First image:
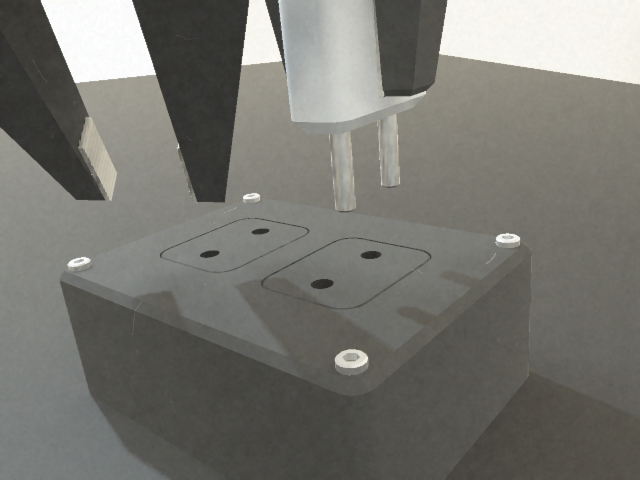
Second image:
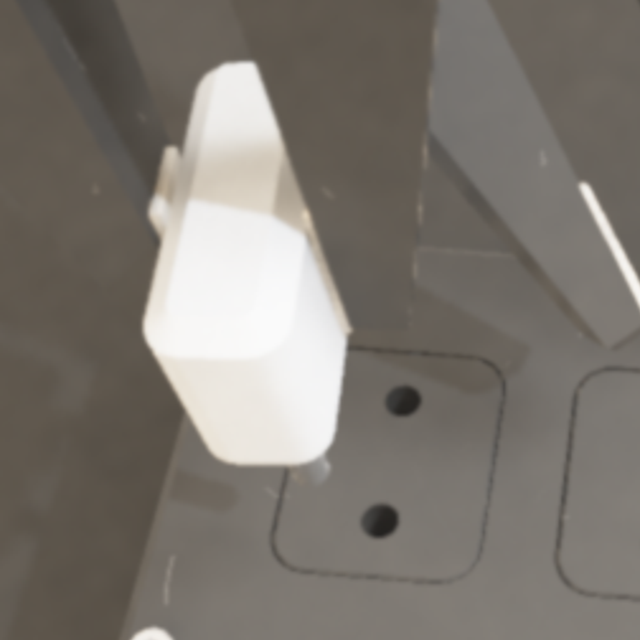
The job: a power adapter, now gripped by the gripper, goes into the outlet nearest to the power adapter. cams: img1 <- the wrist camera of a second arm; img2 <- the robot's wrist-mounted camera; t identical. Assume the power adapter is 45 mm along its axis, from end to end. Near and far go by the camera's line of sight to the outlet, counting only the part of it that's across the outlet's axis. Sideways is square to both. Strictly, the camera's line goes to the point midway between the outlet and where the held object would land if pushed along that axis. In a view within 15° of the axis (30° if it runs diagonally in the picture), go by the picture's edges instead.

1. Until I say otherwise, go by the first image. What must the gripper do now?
Turn the power adapter 4° clockwise, as seen from its rear end. Shift the power adapter 6.1 mm left and 2.2 mm away from the camera. Then slide it straight in.
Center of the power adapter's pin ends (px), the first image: x=369, y=197
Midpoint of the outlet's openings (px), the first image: x=347, y=268
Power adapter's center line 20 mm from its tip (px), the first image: x=363, y=106
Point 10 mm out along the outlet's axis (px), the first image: x=344, y=228
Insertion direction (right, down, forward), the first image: [0.09, 0.93, 0.35]
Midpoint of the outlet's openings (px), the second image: x=391, y=459
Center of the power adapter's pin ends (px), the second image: x=321, y=406
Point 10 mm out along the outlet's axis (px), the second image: x=381, y=425
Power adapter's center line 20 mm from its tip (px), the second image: x=288, y=320
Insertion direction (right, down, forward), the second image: [-0.03, 0.49, 0.87]
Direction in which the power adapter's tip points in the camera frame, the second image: [-0.03, 0.49, 0.87]
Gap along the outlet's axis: 17.7 mm
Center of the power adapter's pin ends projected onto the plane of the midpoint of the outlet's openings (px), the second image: x=345, y=468
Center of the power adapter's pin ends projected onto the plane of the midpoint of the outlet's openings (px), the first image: x=374, y=270
